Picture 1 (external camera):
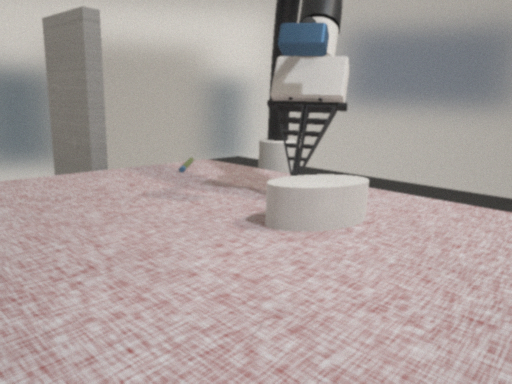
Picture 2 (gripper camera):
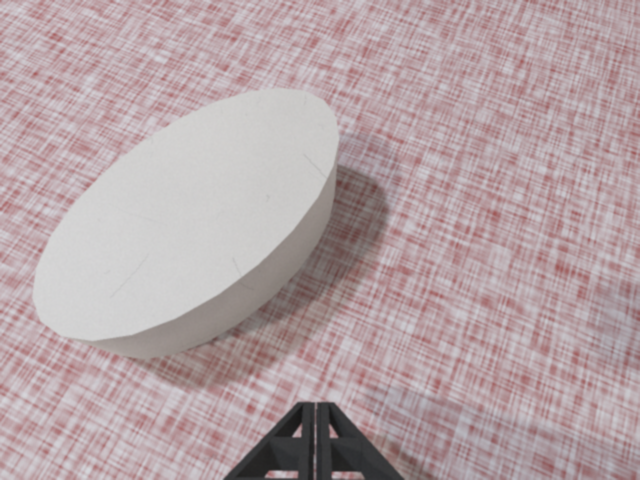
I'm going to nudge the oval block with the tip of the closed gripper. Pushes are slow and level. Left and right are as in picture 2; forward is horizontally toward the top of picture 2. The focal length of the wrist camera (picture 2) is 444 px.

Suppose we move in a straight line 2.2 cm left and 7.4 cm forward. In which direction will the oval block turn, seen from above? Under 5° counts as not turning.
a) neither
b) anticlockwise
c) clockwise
b

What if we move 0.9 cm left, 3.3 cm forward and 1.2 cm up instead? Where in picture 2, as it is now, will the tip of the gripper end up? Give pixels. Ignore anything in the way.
(283, 278)
